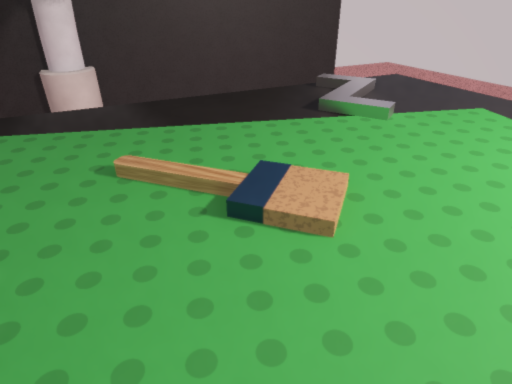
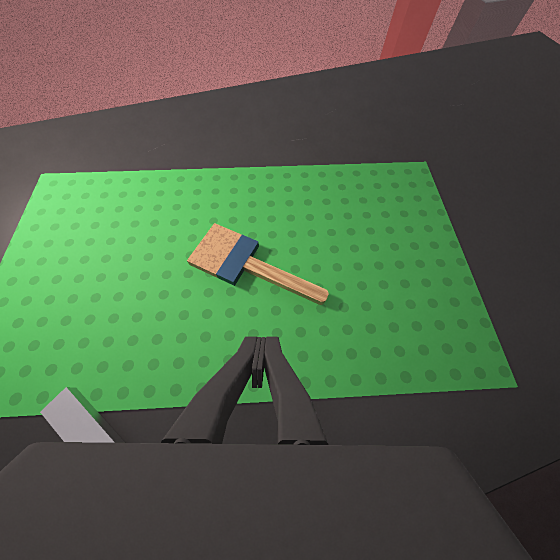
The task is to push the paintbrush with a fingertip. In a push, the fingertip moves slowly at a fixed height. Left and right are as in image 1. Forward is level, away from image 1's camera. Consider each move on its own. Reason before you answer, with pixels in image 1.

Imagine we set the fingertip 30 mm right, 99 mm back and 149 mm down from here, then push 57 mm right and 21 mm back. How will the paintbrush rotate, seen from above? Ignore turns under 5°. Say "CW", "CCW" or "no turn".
Center of mass: [250, 186]
Path: [226, 167] to [298, 178]
Looking along the push, its line passes 26 mm left of the center of mass.
Pushing on the left turns it clockwise.
Answer: CW

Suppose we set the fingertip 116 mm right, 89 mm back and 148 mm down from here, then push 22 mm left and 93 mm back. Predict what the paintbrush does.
Center of mass: [250, 186]
Path: [327, 159] to [319, 221]
Looking along the push, its line passes 53 mm left of the center of mass.
Pushing on the left turns it clockwise.
Answer: It slides, and turns clockwise by about 35° (seen from above).

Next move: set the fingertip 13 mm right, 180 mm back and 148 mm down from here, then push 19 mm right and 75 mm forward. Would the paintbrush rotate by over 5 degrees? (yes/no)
Center of mass: [250, 186]
Path: [189, 220] to [229, 168]
Looking along the push, its line passes 24 mm left of the center of mass.
Pushing on the left turns it clockwise.
Answer: yes
